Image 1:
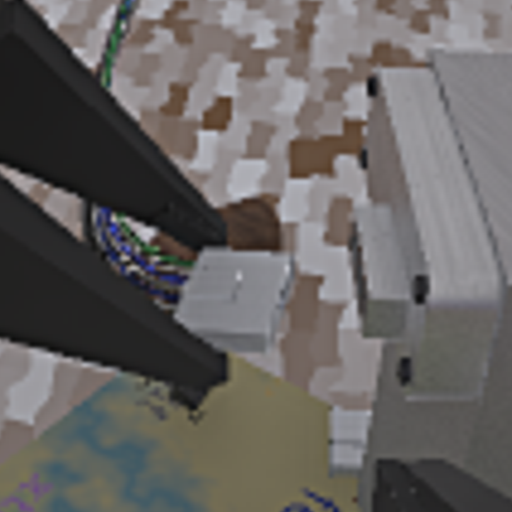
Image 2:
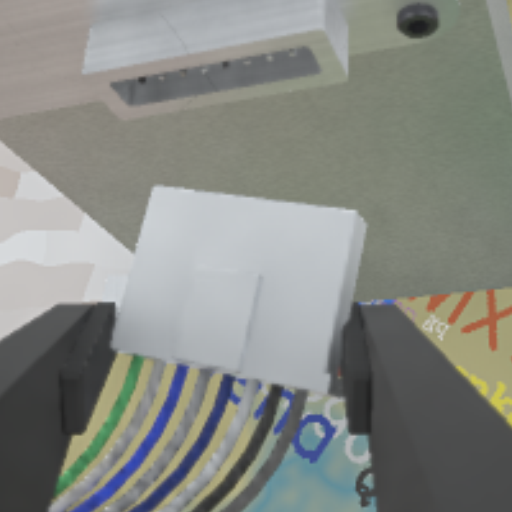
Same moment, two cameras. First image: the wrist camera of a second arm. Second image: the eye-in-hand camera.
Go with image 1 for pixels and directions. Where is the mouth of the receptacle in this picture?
[357, 268]
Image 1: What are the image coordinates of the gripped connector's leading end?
[282, 302]
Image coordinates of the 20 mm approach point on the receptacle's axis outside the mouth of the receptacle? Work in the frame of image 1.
[263, 265]
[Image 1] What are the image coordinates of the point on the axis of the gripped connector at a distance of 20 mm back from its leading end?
[191, 295]
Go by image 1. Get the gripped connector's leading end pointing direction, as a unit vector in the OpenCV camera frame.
[0.94, 0.06, -0.32]
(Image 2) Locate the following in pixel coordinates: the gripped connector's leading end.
[257, 203]
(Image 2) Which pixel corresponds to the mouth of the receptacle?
[214, 78]
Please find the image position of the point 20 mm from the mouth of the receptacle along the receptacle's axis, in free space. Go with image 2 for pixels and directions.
[201, 219]
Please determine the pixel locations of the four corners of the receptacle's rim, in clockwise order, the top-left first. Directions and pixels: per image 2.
[107, 83], [308, 45], [323, 73], [129, 107]
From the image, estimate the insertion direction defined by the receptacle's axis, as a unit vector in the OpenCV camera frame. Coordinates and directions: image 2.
[0.03, -0.85, 0.53]
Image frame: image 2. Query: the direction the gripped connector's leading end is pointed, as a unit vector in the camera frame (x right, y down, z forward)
[0.21, -0.92, 0.32]
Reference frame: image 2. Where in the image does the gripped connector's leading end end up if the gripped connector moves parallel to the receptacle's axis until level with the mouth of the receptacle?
[263, 97]
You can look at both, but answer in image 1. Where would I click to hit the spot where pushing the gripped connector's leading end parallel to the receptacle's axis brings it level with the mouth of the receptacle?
[356, 304]
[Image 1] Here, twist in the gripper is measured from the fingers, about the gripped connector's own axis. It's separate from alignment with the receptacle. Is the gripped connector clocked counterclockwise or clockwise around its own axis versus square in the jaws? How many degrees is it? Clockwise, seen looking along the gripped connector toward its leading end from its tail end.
Counterclockwise, 19°
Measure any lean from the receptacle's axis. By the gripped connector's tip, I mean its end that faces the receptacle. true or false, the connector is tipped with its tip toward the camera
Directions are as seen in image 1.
true
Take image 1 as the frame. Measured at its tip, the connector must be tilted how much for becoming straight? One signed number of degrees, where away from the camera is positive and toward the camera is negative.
+16°
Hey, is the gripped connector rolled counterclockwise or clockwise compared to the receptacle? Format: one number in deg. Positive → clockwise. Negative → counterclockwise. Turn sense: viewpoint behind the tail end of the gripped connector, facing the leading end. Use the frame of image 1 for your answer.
2
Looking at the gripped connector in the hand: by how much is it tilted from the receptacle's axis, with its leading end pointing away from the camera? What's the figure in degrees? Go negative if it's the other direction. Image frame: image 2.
-14
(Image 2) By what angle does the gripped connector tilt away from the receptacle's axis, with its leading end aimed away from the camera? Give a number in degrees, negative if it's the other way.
-14
